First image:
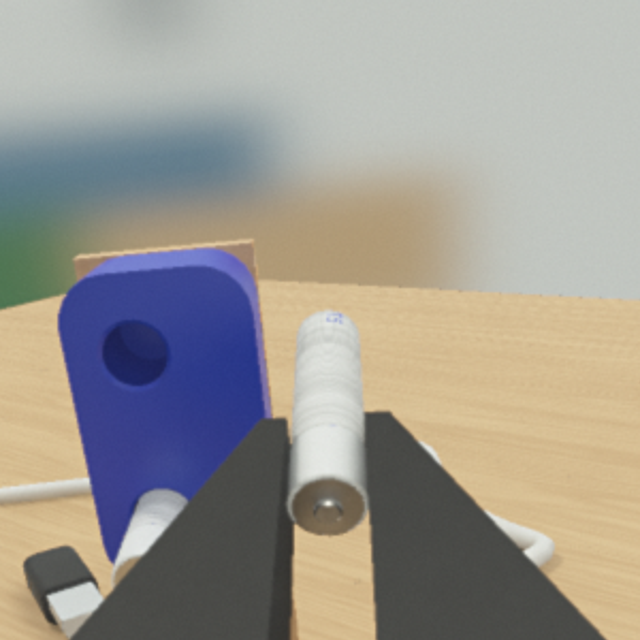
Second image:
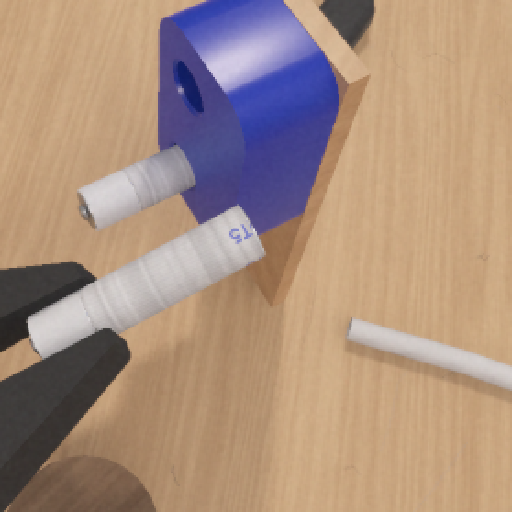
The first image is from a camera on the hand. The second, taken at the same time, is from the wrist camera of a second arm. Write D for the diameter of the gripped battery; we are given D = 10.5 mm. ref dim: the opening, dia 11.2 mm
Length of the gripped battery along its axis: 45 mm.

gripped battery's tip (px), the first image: [328, 337]
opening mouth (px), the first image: [134, 356]
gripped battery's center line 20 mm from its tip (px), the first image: [328, 403]
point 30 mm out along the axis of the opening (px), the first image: [100, 409]
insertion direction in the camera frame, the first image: [-0.05, -0.39, 0.92]
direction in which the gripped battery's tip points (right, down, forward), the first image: [0.00, -0.63, 0.78]
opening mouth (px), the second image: [187, 88]
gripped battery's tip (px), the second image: [253, 229]
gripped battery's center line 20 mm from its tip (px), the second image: [156, 281]
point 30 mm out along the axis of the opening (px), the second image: [50, 148]
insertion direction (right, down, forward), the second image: [0.87, -0.41, 0.26]
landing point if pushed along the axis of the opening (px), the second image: [277, 217]
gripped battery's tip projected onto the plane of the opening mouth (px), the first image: [326, 331]
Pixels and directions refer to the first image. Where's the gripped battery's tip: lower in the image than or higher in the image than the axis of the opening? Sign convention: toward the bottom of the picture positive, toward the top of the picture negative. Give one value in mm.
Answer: -4.0
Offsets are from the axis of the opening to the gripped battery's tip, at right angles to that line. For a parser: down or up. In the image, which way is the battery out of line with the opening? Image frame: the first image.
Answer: up
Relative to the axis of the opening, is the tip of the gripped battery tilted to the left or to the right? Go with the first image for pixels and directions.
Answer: right
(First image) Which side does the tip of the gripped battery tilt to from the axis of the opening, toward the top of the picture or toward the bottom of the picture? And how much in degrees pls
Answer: up, 16°
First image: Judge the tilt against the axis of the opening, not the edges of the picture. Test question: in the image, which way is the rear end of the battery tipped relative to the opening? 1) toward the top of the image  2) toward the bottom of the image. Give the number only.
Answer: 2
